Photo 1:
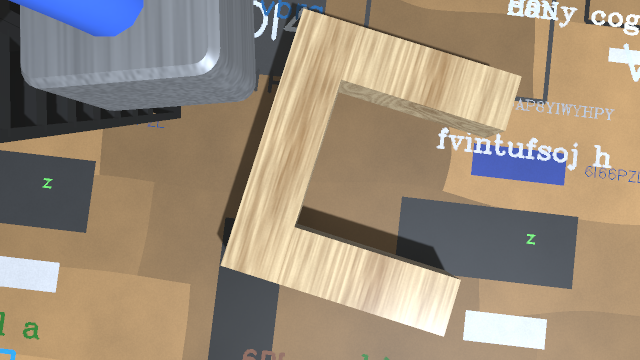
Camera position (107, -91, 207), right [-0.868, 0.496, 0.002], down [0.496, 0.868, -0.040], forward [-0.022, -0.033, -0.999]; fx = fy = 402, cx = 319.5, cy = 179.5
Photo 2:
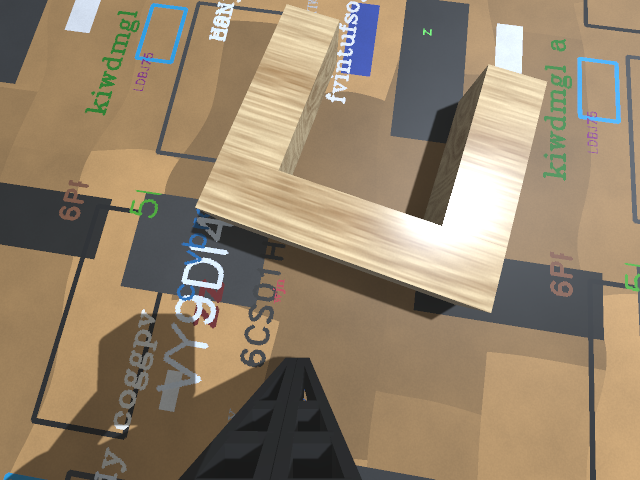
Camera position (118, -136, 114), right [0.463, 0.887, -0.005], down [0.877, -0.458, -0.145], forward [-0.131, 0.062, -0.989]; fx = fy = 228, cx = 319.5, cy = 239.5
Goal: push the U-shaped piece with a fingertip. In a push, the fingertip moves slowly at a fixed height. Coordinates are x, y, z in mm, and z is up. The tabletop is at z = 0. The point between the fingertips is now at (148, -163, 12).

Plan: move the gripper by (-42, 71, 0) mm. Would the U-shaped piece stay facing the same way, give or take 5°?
No.
